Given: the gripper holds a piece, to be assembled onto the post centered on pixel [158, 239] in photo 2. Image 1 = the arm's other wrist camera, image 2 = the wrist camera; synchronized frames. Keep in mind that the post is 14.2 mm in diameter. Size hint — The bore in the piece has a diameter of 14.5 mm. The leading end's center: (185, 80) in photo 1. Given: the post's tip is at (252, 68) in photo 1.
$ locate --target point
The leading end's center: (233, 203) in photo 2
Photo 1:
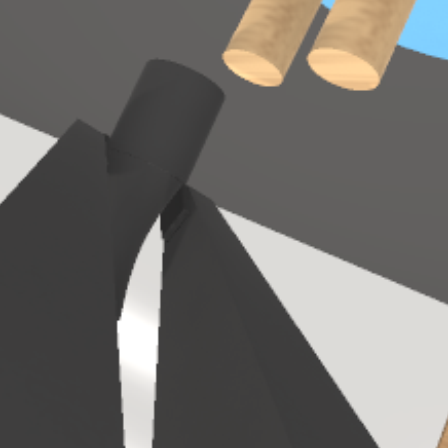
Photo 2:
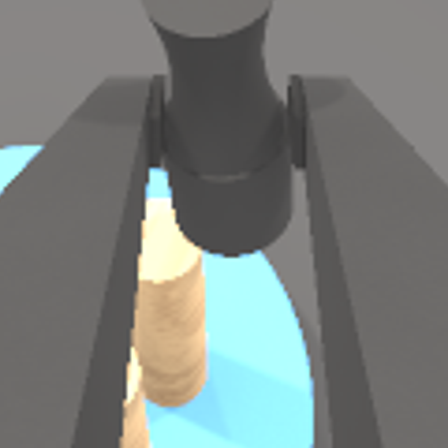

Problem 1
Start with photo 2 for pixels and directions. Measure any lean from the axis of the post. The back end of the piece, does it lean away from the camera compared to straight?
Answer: Yes
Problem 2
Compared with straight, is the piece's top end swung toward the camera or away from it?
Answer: The top end is swung away from the camera.
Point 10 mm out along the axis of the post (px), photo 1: (232, 106)
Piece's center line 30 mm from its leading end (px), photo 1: (126, 207)
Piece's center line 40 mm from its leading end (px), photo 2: (214, 39)
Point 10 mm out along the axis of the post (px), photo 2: (156, 209)
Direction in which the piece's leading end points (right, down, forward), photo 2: [0.07, 0.69, 0.72]
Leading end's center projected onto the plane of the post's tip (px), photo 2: (232, 235)
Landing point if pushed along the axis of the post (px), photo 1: (207, 39)
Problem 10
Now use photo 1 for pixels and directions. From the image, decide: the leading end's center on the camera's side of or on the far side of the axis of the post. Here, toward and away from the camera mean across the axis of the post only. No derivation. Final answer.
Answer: Camera's side
